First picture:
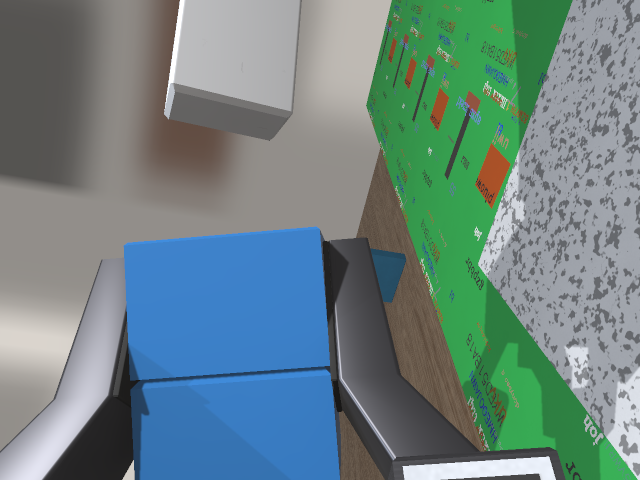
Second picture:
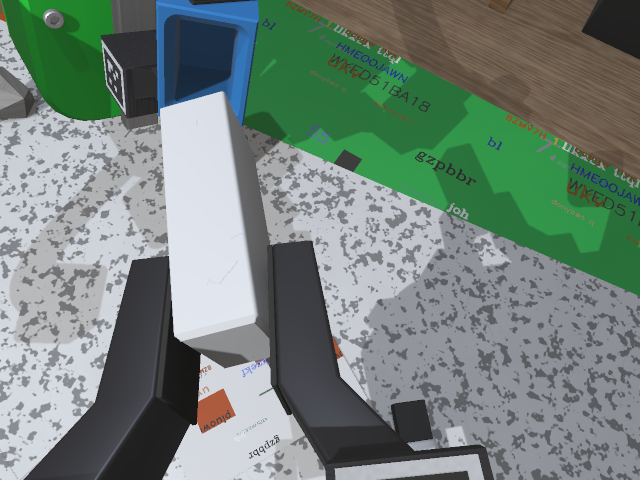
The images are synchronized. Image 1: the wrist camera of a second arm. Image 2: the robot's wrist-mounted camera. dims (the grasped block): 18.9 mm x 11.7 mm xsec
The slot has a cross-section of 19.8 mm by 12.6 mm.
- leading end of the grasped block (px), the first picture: (226, 118)
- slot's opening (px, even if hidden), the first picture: (236, 240)
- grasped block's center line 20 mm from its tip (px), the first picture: (238, 10)
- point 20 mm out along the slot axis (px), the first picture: (228, 114)
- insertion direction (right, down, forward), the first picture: [0.08, 0.99, -0.08]
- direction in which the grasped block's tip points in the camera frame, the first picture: [-0.06, 0.98, -0.21]
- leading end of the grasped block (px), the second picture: (210, 131)
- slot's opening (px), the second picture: (204, 72)
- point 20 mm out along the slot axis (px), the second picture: (200, 133)
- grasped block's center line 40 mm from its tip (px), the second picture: (236, 333)
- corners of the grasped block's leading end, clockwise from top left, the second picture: (163, 107), (220, 91), (250, 152), (201, 165)
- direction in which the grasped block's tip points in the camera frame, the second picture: [-0.20, -0.86, 0.47]
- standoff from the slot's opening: 20.0 mm
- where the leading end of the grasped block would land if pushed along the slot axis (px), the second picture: (213, 71)
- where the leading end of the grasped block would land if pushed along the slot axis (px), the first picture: (234, 241)
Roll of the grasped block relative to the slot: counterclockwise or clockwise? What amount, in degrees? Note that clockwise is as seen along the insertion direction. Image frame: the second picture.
counterclockwise, 25 deg
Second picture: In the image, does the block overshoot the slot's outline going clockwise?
No.
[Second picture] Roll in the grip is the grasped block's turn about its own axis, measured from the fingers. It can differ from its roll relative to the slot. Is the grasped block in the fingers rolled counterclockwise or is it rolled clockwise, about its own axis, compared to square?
counterclockwise
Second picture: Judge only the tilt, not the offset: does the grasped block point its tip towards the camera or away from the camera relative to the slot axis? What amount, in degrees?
towards, 8 deg
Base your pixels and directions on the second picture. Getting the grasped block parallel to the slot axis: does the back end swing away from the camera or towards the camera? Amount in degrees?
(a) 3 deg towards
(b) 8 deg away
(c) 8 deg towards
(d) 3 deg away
c
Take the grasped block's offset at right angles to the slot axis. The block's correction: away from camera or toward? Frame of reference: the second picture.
Away from the camera.
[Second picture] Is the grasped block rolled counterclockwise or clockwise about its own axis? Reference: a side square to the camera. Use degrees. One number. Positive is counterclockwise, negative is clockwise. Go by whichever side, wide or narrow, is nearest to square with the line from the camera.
16
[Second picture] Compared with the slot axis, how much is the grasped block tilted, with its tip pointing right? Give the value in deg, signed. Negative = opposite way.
-8
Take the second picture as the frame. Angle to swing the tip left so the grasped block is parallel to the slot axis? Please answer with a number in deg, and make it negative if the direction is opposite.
-8
